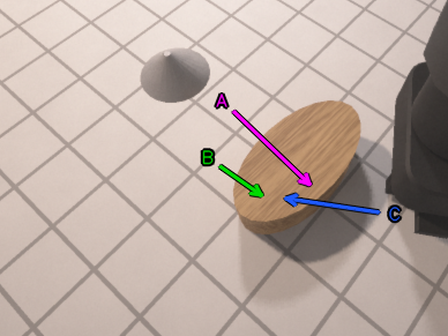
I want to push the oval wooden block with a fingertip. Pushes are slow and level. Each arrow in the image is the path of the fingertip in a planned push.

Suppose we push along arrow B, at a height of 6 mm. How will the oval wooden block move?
It slides, and turns counterclockwise by about 20° (seen from above).
